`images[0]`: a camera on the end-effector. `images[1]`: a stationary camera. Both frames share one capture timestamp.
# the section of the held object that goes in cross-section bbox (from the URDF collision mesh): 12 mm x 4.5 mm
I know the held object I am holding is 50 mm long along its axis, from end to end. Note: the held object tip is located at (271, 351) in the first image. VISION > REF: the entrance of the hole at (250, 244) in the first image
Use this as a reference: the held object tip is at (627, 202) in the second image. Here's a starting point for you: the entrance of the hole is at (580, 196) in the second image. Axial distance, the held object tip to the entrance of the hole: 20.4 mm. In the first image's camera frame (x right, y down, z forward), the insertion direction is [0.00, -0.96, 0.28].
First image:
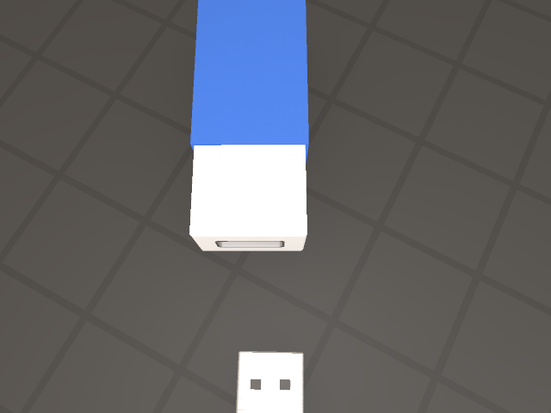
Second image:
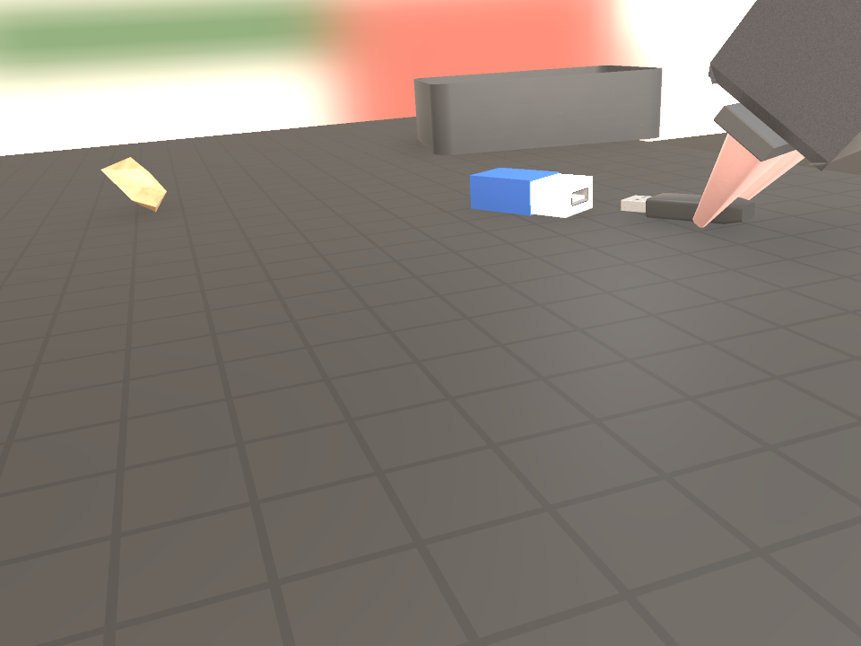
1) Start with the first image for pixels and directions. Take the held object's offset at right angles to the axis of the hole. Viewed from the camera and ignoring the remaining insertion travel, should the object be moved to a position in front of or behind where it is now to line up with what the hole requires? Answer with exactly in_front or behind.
in_front
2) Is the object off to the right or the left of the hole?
It's off to the right.
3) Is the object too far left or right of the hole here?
right
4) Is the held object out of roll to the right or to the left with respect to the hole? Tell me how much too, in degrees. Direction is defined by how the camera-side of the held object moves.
right, 0.8°
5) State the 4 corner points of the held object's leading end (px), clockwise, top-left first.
(238, 350), (303, 352), (302, 352), (240, 351)
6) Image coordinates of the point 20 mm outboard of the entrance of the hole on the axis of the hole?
(248, 349)
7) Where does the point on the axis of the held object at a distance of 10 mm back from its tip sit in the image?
(269, 409)
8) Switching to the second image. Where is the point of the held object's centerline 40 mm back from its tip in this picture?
(722, 209)
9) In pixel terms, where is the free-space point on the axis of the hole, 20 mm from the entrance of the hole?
(622, 200)
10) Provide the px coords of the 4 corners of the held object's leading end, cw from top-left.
(620, 199), (635, 195), (635, 205), (620, 210)
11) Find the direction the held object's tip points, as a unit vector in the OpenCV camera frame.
[-0.72, -0.17, 0.67]
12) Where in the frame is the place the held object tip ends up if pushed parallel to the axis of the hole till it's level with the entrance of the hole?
(585, 198)
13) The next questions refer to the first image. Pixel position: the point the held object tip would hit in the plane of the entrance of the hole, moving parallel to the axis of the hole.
(271, 245)
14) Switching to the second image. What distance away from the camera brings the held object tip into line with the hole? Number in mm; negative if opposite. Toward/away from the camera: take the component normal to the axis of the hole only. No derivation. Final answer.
-4.4
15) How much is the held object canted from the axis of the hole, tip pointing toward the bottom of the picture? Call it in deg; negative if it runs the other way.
1.2
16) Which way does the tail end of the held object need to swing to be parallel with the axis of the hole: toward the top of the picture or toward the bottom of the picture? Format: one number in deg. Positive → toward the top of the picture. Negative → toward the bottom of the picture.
-1.2
